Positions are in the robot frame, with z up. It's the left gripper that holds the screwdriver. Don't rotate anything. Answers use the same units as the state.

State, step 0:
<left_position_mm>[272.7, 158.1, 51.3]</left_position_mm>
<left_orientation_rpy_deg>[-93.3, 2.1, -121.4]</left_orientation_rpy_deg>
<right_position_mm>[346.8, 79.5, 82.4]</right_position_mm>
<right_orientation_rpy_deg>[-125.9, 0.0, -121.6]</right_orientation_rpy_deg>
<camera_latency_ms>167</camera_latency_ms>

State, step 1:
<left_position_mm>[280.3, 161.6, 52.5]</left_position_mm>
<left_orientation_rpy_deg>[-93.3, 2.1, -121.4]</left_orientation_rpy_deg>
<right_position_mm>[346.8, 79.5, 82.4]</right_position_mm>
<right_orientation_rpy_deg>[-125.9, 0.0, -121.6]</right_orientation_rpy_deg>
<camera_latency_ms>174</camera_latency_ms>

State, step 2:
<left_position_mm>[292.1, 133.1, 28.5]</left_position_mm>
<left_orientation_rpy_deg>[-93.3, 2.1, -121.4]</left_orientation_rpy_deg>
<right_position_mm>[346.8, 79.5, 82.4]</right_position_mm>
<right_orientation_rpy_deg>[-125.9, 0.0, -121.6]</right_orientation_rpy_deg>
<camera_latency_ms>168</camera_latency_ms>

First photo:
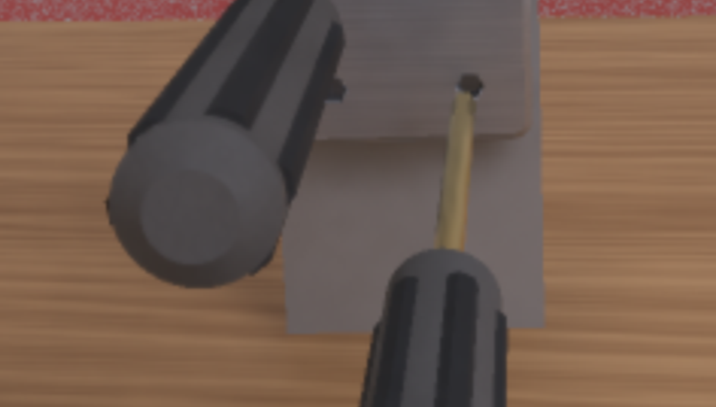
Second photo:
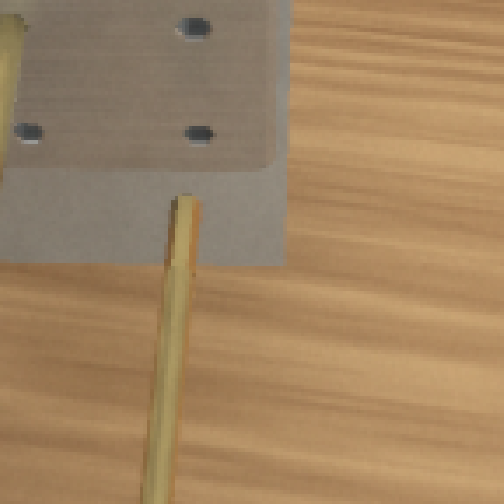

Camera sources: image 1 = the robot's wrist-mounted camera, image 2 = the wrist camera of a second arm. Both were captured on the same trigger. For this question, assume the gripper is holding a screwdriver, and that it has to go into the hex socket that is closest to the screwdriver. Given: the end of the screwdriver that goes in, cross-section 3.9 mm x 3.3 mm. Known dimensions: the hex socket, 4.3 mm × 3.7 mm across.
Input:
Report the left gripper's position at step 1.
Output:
[280.3, 161.6, 52.5]
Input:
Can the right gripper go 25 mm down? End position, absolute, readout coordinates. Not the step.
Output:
[346.8, 79.5, 57.4]
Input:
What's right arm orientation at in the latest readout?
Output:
[-125.9, 0.0, -121.6]
